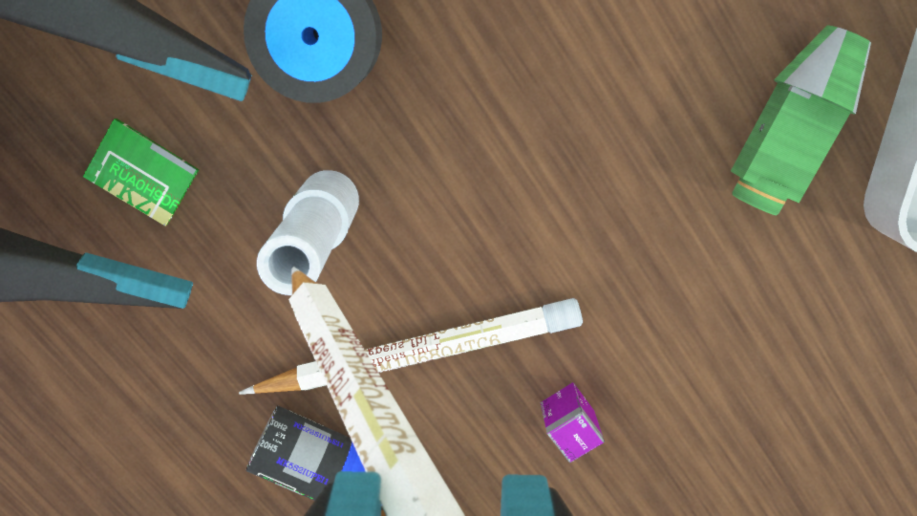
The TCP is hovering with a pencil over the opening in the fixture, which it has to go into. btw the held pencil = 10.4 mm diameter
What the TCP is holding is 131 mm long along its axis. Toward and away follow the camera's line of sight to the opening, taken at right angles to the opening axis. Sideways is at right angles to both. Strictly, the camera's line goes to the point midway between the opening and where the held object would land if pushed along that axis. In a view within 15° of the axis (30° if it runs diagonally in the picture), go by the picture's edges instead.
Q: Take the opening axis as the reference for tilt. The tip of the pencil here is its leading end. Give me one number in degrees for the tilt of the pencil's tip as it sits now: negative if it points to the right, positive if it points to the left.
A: +17°

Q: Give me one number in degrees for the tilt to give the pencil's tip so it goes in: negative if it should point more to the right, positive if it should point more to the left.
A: -17°

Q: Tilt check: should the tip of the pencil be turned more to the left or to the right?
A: right

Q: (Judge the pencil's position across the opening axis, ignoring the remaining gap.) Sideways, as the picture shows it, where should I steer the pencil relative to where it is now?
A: Further left

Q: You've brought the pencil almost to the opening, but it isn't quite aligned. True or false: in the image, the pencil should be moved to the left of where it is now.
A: True
